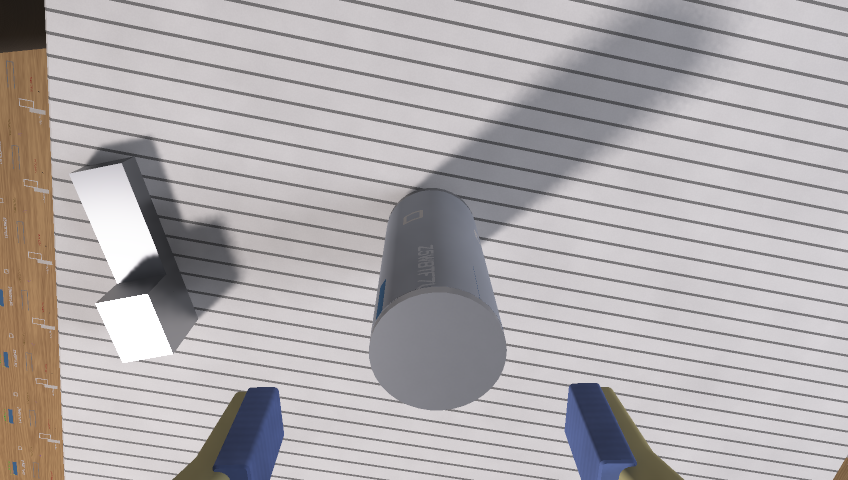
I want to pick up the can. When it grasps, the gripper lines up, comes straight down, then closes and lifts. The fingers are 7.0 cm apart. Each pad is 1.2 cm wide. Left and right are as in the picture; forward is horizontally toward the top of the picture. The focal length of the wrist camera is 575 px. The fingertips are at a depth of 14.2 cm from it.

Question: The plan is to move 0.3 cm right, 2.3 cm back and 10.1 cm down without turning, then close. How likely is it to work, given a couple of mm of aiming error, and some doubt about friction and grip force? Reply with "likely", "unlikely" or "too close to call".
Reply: likely
